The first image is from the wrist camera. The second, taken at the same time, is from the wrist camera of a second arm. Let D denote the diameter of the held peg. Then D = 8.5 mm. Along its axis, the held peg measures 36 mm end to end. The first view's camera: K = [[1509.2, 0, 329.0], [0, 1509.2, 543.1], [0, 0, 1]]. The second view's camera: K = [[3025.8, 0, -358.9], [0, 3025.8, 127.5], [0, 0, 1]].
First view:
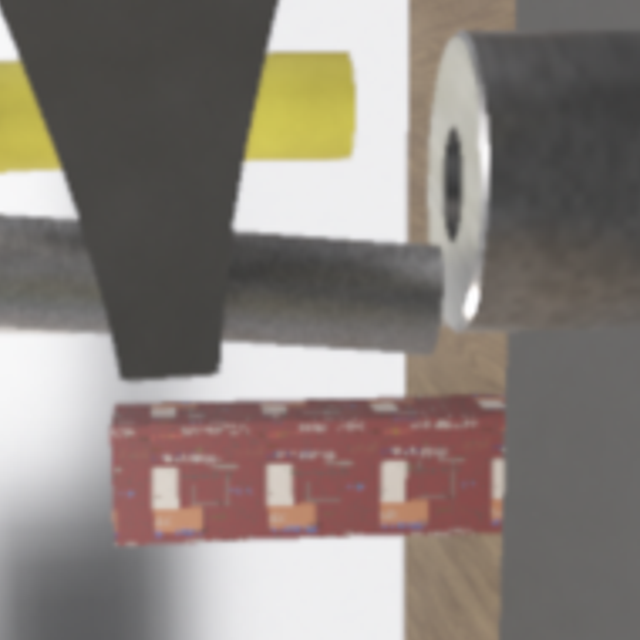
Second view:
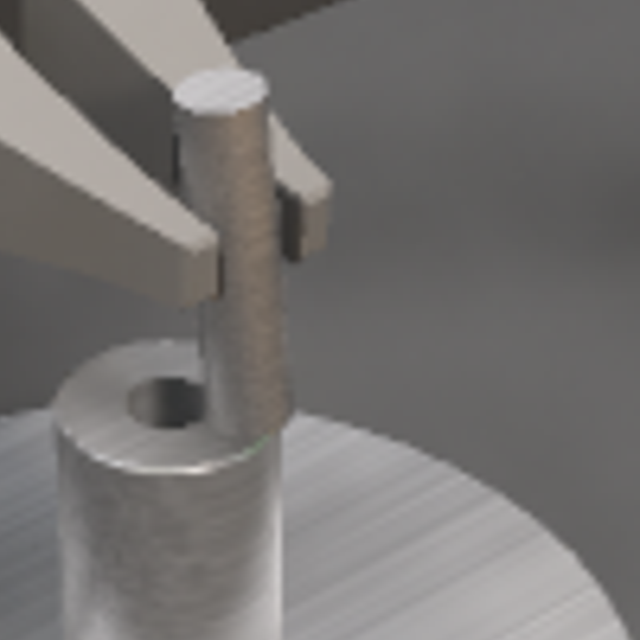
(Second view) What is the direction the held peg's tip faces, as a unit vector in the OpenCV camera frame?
[0.17, 0.87, 0.46]
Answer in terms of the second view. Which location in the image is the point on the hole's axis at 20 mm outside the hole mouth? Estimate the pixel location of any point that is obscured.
(165, 233)
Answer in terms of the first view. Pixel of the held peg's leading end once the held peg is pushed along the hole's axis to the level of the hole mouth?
(453, 300)
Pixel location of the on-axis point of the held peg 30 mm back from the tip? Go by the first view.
(39, 273)
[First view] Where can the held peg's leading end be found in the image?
(433, 300)
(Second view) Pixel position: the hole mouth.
(167, 402)
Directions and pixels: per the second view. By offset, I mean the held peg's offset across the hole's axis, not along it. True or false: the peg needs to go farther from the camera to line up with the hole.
True
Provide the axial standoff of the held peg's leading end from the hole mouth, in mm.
1.5 mm
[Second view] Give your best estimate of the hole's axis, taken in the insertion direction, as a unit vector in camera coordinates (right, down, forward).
[0.10, 0.86, 0.51]
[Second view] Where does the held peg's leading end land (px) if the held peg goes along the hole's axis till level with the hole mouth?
(249, 424)
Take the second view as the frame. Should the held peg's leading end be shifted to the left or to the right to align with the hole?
Left
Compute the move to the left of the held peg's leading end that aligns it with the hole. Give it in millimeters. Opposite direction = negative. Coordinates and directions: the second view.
8.0
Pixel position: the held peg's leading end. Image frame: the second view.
(249, 412)
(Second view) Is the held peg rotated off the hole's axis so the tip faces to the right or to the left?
Right
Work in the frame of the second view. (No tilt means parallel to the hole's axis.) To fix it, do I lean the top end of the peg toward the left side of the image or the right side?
Right side
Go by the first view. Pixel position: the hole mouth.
(452, 184)
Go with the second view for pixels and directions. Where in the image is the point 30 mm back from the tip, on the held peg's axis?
(225, 146)
